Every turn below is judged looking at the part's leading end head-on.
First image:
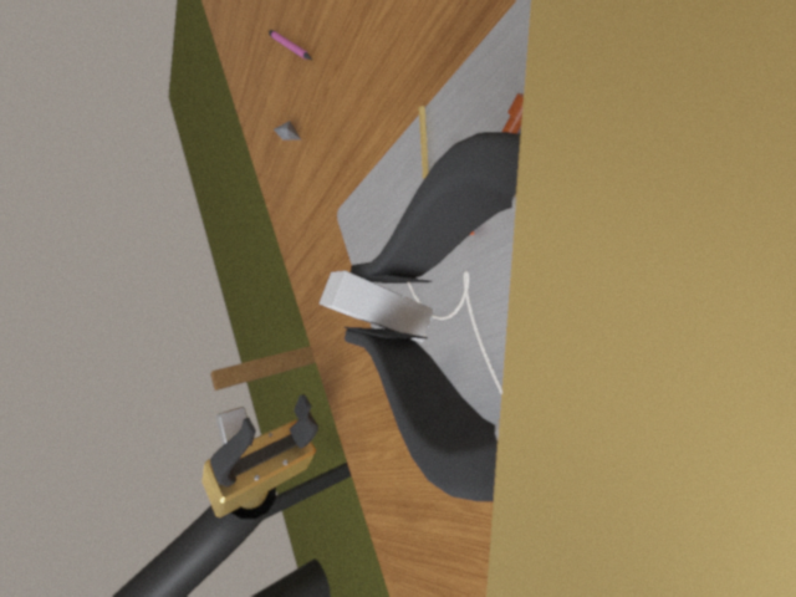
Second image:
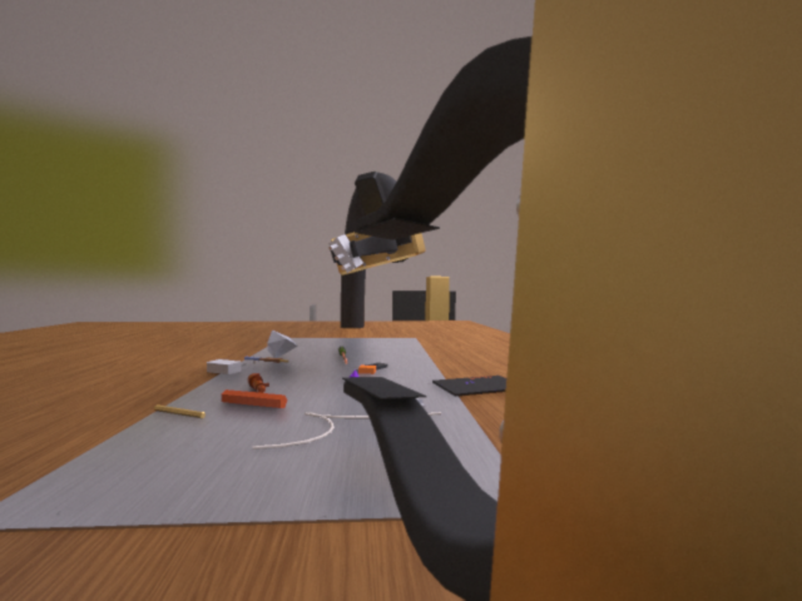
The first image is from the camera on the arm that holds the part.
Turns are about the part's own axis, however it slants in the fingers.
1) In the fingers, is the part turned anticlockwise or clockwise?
Anticlockwise
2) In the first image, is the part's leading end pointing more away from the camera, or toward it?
Away
